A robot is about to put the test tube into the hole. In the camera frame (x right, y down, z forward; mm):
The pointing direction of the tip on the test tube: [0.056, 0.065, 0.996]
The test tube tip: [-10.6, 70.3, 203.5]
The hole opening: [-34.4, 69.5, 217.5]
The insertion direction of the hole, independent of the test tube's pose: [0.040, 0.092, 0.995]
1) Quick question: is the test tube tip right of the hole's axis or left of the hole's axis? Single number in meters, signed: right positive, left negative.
0.024
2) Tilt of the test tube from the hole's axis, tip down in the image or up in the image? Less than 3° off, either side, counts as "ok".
ok
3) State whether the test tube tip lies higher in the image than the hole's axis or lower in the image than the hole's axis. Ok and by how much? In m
Lower, 0.002 m
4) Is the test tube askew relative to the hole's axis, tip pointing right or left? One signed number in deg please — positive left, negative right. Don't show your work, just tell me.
-1
